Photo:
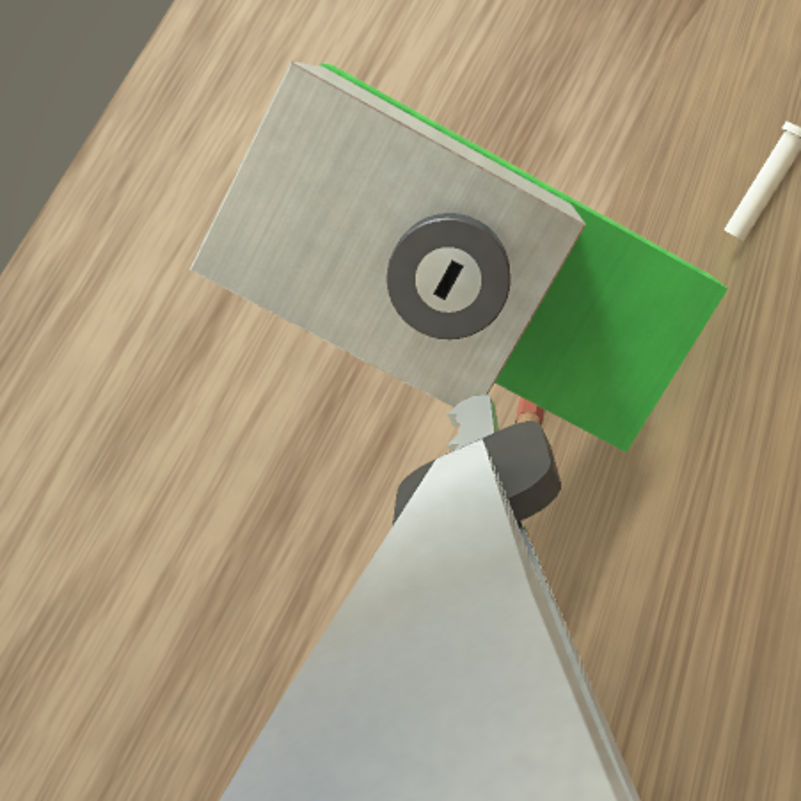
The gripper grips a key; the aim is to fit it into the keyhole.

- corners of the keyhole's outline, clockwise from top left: (451, 259), (464, 265), (444, 300), (432, 294)
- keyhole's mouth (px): (448, 280)
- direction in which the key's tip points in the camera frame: [-0.03, -0.23, 0.97]
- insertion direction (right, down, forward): [0.01, -0.22, 0.98]
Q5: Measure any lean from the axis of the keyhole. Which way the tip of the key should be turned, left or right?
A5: It should be turned to the right.
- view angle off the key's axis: 20°
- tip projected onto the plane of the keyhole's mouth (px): (474, 337)
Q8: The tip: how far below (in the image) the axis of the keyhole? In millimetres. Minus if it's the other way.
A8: 12.6
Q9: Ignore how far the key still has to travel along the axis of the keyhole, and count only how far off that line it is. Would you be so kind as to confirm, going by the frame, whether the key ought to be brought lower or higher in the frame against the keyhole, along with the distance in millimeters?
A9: Higher, 12.6 mm
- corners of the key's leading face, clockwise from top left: (460, 402), (473, 396), (479, 408), (466, 414)
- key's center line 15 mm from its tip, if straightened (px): (468, 437)
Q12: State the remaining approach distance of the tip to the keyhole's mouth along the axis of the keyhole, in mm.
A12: Hard to tell when looking along the axis: probably 32 to 53 mm. A side view would help.
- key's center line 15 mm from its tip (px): (472, 438)
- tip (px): (470, 405)
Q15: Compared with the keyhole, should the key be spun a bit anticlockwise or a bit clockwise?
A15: anticlockwise
